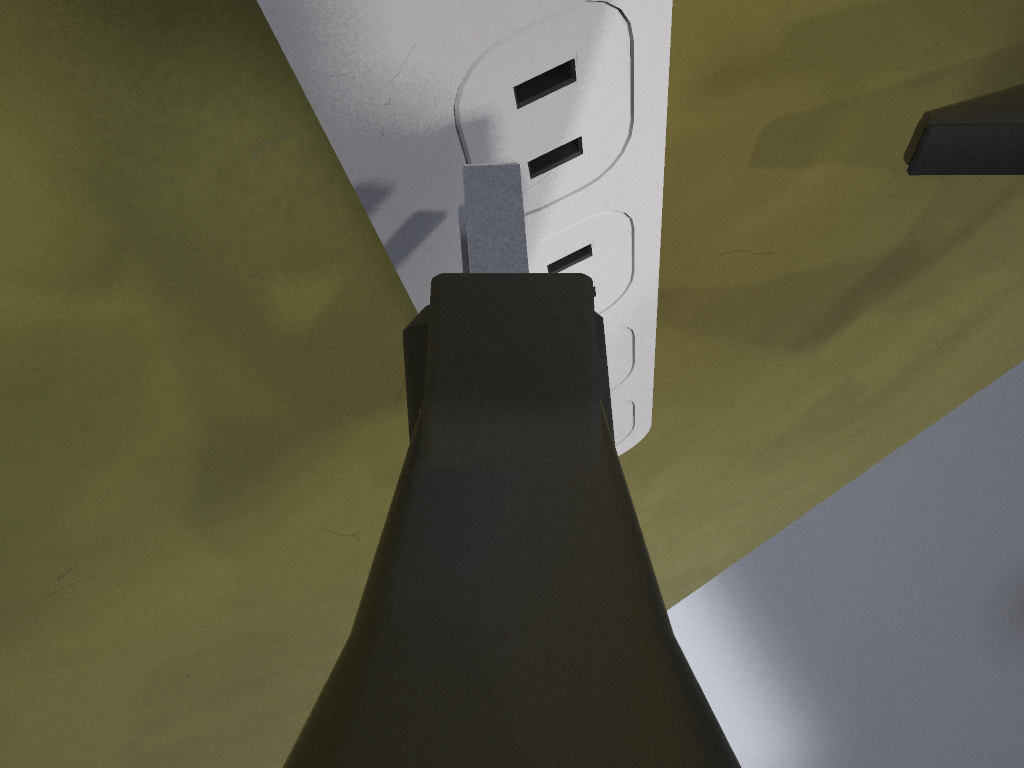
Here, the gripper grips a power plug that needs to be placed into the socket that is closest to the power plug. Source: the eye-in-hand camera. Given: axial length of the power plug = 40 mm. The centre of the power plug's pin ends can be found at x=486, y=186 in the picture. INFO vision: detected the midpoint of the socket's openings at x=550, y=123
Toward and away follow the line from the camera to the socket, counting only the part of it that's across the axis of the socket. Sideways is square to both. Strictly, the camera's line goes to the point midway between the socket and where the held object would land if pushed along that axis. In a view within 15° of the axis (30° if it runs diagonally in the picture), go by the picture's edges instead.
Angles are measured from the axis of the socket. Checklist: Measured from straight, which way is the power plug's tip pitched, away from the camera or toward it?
The tip is pitched 15° toward the camera.
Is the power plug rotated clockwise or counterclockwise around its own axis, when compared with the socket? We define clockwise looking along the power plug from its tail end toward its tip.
Clockwise
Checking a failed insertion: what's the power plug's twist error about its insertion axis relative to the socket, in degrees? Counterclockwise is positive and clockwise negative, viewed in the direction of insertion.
-10°
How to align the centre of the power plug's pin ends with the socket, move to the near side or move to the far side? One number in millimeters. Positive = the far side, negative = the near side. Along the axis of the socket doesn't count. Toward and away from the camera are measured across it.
+6
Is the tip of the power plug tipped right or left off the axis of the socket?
Right
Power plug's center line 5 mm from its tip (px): x=489, y=226
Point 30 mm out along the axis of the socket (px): x=674, y=291
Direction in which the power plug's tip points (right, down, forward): [-0.08, -0.99, 0.10]
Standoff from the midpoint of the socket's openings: 7 mm
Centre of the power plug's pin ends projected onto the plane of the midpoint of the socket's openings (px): x=461, y=146
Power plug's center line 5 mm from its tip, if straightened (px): x=504, y=214
